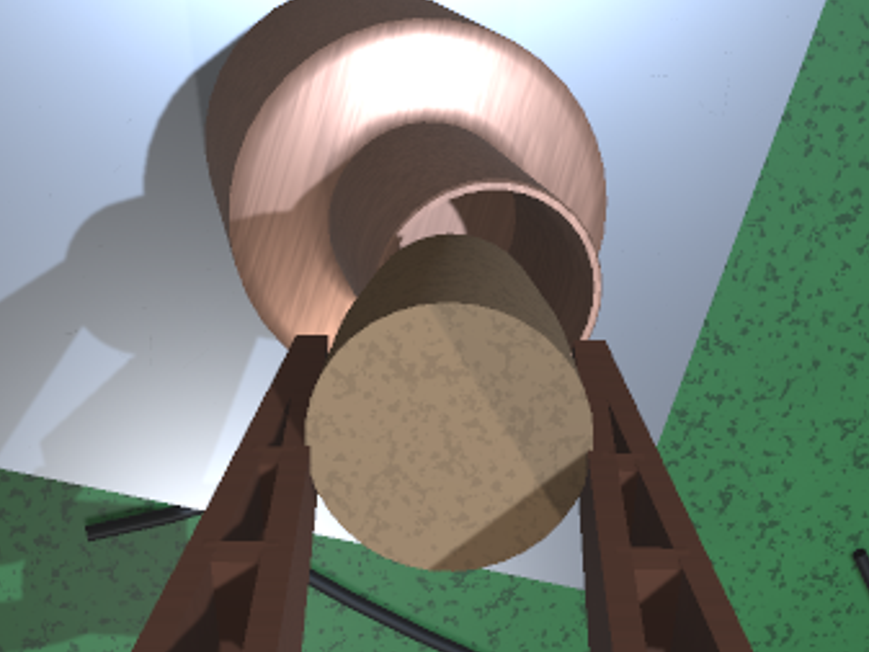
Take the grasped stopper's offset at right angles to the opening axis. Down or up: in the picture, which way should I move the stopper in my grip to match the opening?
up
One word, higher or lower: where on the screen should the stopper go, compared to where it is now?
higher
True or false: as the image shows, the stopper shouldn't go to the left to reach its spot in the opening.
True
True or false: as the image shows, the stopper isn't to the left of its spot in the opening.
False
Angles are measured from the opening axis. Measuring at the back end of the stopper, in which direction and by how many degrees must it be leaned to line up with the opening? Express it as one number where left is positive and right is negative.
-12°
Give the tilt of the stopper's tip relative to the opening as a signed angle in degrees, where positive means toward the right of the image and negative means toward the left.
+12°
